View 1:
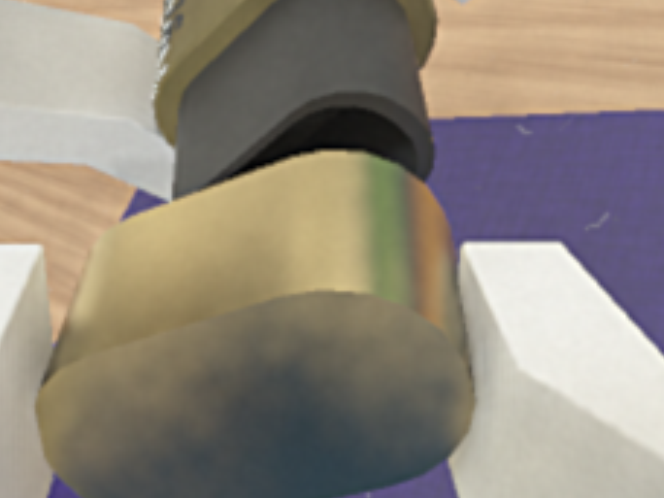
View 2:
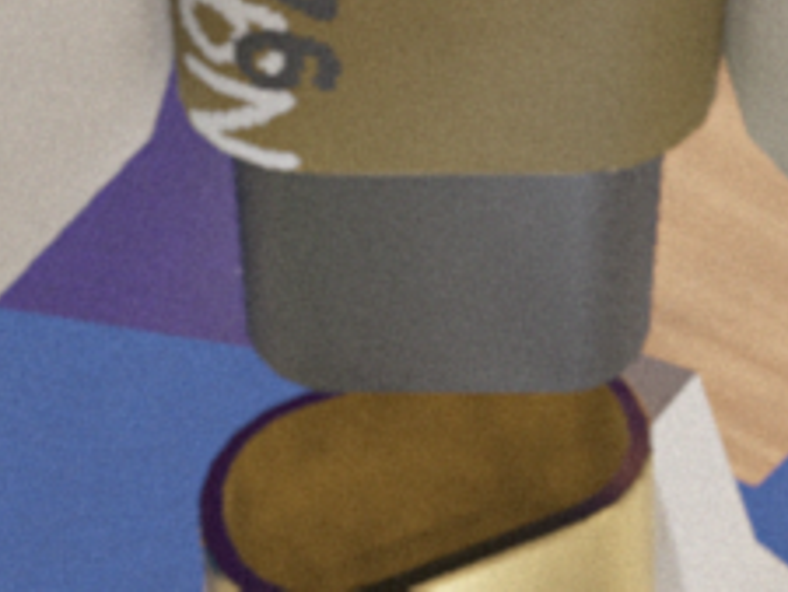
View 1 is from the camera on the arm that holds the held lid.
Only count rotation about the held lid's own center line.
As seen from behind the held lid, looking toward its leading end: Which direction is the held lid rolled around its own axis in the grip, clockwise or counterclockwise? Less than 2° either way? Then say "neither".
counterclockwise

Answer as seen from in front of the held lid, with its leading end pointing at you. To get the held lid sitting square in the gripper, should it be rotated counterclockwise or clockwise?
counterclockwise

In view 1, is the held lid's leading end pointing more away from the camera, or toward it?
away

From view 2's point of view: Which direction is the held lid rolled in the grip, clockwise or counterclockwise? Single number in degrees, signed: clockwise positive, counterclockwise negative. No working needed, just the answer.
25

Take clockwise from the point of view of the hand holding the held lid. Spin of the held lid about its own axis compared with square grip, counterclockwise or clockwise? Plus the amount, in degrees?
counterclockwise, 25°

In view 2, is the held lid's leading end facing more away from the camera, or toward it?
toward
